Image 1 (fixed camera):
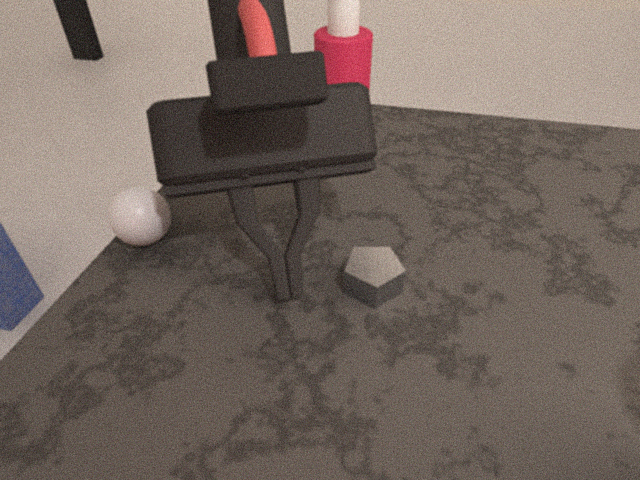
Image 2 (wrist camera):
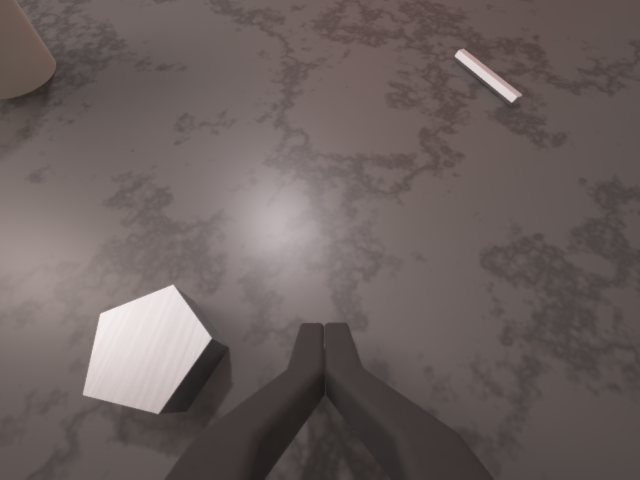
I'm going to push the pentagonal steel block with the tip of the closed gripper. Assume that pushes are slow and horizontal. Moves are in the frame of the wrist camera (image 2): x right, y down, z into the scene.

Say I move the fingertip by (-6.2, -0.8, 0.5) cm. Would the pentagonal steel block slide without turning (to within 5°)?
No.
